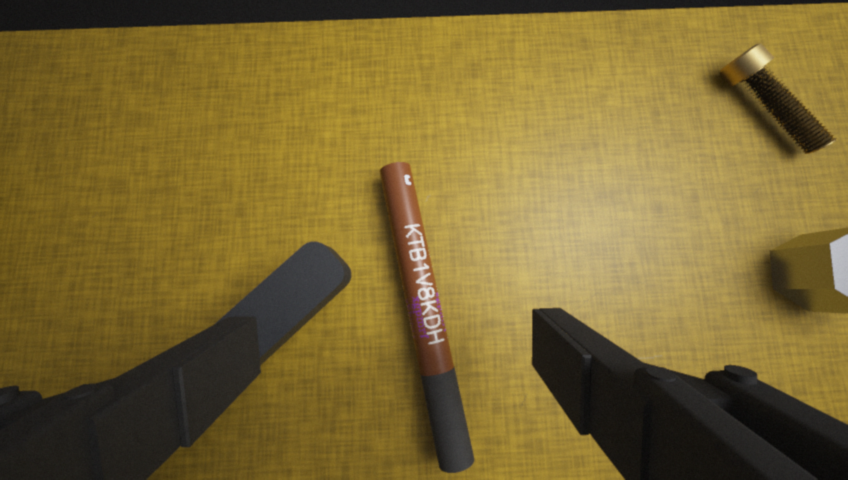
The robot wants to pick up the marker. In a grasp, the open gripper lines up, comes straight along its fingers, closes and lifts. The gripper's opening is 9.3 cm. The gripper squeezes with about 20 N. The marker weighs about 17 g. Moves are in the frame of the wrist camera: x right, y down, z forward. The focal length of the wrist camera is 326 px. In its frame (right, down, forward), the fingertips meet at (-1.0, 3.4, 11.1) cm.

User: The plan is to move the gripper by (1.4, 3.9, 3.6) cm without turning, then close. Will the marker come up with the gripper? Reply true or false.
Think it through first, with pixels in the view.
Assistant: Open fingertips: (330, 405) and (536, 399)
Their height above the table: 1.0 cm
Way in: clear.
The fingers overlap it by 0.9 cm from their tips.
Width at the pads: 1.7 cm
Once gripped, the pads press on it about 15° from head-on.
Weight: about 17 g
Center of mass: (423, 306)
The pads can hold that.
Answer: true

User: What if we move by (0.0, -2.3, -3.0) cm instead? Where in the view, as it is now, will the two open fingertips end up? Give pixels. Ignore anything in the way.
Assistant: (198, 292) and (570, 282)

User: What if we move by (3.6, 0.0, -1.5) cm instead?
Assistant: (356, 361) and (671, 352)
